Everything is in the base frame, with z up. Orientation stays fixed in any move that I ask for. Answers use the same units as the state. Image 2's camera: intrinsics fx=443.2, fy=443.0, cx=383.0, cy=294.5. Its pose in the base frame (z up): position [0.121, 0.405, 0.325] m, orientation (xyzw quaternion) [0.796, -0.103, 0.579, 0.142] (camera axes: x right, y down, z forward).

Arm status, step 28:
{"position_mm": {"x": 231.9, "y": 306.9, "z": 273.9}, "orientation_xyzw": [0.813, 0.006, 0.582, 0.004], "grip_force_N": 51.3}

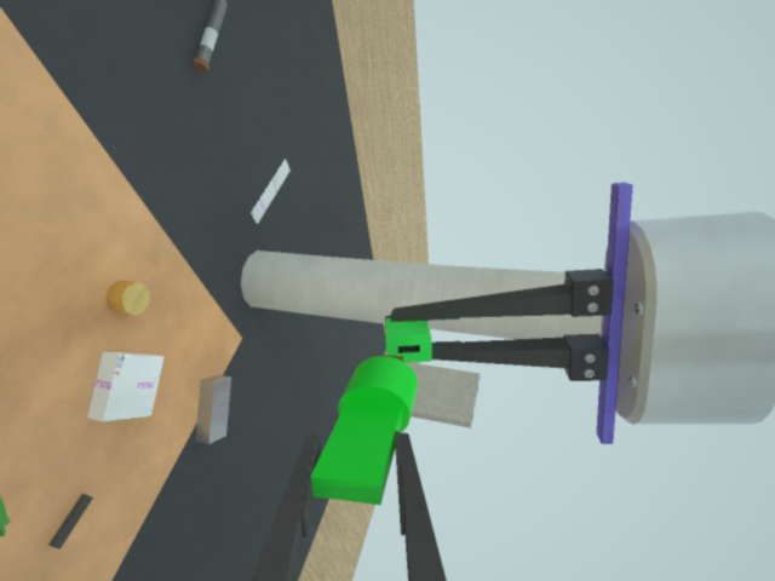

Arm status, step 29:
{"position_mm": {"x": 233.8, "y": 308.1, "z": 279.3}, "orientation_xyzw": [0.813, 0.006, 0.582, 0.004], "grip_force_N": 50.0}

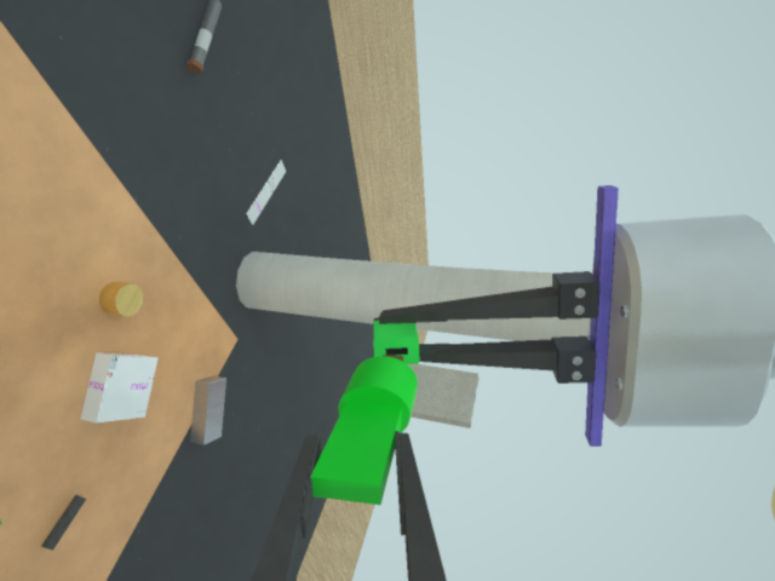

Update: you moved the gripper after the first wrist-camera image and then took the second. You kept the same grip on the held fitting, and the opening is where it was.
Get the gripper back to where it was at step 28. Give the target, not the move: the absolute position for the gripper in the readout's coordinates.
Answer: {"x": 231.9, "y": 306.9, "z": 273.9}
